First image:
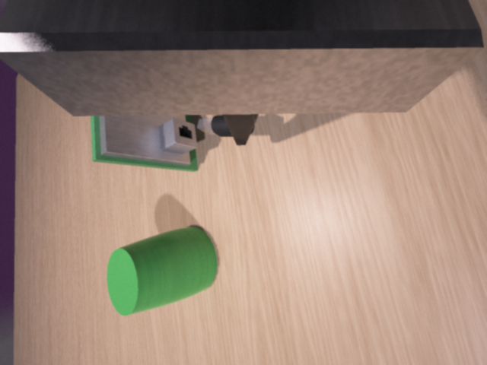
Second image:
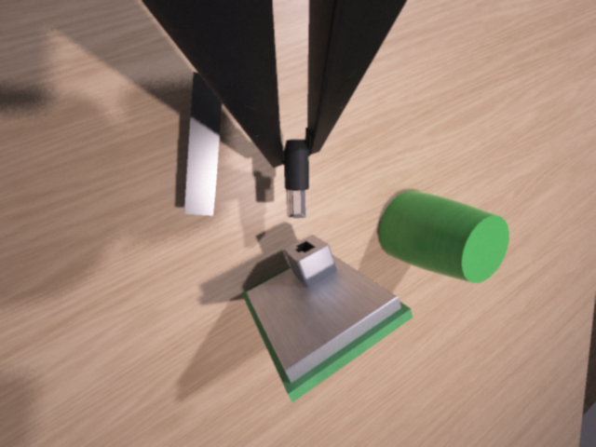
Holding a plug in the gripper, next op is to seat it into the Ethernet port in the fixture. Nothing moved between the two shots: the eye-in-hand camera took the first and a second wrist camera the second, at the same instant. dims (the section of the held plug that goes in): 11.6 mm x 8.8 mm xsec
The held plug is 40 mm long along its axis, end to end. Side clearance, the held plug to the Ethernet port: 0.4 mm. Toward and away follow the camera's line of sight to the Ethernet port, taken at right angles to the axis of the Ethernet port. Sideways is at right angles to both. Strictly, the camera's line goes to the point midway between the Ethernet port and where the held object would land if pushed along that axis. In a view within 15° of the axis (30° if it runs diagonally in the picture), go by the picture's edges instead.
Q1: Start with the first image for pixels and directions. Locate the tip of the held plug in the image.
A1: (203, 126)
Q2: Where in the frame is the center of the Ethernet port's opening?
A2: (185, 133)
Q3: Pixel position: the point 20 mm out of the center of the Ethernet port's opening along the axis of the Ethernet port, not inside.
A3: (203, 123)
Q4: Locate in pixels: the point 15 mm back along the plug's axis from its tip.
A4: (218, 126)
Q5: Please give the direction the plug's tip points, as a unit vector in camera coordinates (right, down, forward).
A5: [-0.81, -0.12, 0.57]
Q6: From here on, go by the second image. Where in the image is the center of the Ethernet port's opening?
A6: (305, 246)
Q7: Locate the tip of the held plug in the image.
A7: (297, 216)
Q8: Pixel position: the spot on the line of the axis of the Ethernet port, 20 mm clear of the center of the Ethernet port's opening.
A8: (294, 216)
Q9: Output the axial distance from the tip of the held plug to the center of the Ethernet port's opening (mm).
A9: 19
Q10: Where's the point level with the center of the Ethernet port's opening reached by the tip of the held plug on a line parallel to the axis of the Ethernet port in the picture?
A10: (307, 244)
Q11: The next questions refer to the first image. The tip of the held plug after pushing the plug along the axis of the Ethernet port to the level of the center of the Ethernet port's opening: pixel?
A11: (186, 135)
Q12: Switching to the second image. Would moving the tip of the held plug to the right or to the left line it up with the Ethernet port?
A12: Left
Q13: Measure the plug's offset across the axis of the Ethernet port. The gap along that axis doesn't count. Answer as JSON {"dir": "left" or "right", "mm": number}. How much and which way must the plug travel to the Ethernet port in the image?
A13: {"dir": "left", "mm": 2}
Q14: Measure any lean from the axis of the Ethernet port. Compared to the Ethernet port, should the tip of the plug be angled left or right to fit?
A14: Right.
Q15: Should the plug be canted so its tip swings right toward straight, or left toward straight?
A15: Right
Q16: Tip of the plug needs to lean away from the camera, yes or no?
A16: Yes
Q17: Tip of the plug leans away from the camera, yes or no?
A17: No
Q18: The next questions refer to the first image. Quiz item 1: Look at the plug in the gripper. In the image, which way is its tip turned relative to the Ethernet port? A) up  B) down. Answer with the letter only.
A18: A
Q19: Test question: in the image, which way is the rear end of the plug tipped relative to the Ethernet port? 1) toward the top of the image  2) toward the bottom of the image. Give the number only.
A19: 2
